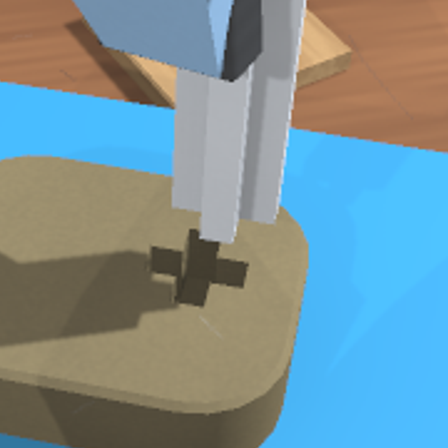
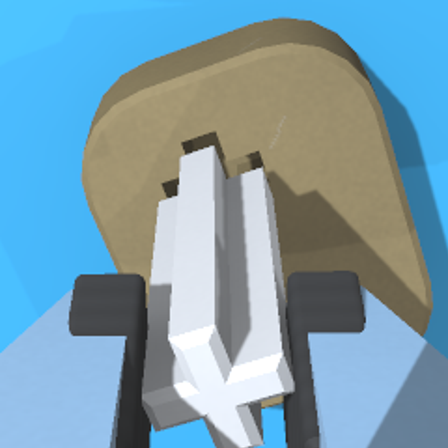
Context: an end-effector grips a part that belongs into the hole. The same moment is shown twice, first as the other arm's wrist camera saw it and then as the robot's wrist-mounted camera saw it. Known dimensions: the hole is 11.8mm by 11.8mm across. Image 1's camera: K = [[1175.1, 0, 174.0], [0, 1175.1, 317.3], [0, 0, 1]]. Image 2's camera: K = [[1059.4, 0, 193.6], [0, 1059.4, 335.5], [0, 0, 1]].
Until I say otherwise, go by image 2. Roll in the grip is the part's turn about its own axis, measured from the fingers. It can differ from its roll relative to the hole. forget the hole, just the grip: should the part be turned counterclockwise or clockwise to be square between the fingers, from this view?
clockwise

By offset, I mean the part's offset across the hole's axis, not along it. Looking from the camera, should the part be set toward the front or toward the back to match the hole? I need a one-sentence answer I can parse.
It should be set toward the back.

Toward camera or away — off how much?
3.1 mm toward the camera.
